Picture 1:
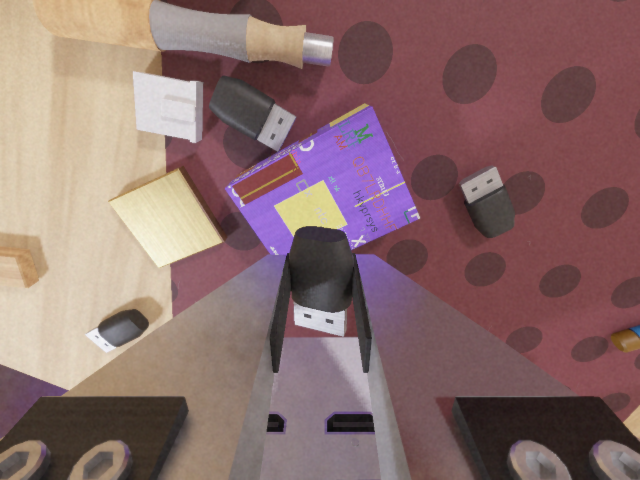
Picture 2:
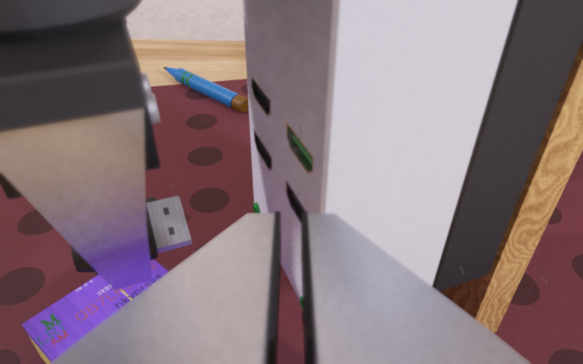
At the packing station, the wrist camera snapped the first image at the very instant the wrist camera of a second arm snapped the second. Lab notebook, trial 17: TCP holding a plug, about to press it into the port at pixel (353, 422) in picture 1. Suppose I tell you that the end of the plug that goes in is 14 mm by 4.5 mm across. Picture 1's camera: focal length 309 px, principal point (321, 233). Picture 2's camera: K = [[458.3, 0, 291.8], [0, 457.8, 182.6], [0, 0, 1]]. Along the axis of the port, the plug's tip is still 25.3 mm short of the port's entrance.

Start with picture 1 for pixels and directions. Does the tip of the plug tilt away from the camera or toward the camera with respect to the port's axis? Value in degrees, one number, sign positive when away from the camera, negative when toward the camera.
0

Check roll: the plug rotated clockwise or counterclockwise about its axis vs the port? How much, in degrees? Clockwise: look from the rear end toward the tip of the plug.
clockwise, 20°

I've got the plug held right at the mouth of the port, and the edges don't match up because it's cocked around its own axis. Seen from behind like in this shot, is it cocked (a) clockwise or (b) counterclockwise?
a

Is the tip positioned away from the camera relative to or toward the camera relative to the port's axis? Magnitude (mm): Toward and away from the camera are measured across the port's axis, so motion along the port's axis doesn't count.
away, 10 mm
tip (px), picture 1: (321, 325)
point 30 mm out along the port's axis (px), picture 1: (358, 342)
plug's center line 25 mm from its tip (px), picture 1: (320, 245)
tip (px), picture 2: (185, 220)
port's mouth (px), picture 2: (262, 151)
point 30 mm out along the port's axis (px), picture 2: (156, 174)
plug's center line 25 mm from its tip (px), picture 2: (87, 245)
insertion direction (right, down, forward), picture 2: [0.93, -0.22, 0.30]
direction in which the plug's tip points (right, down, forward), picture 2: [0.93, -0.23, 0.30]
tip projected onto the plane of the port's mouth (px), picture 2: (273, 199)
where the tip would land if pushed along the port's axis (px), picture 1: (321, 388)
